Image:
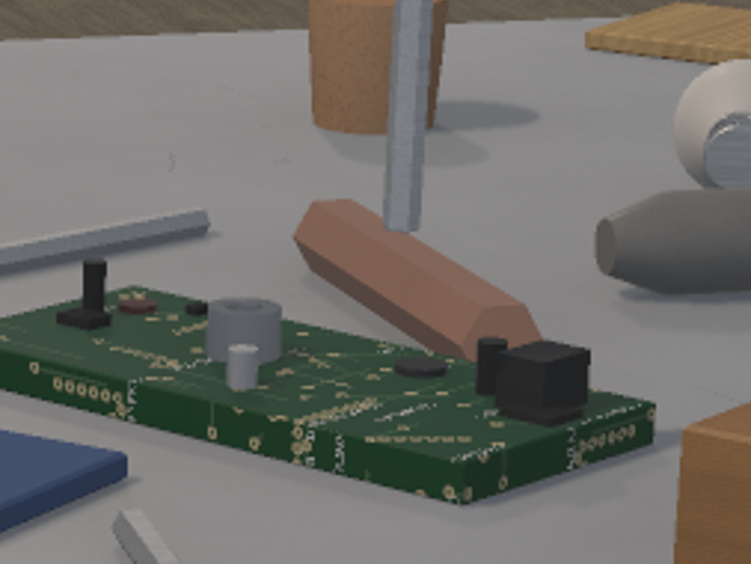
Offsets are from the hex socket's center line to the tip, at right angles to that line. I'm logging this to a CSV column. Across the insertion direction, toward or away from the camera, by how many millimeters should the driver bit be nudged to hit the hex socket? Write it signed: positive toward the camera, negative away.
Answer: -29.3
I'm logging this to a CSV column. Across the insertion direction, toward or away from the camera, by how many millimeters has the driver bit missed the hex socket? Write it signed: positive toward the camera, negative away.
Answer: 29.3
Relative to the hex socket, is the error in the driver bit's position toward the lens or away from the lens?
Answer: Toward the lens
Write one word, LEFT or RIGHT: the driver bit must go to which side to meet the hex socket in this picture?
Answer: LEFT
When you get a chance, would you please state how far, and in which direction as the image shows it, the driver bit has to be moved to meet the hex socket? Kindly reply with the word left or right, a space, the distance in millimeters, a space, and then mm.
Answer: left 21.6 mm
